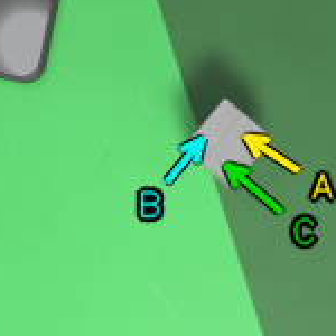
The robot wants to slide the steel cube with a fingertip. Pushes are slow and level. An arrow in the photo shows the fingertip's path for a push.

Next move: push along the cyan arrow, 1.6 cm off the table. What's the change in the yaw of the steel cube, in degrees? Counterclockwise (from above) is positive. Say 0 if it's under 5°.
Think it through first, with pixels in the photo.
The push goes from [168, 180] to [201, 140].
In the photo, it goes mostly up.
The center of mass is at [227, 146].
The push's line passes left of the center of mass.
Pushing up, left of the center of mass, turns it clockwise.
Answer: -33
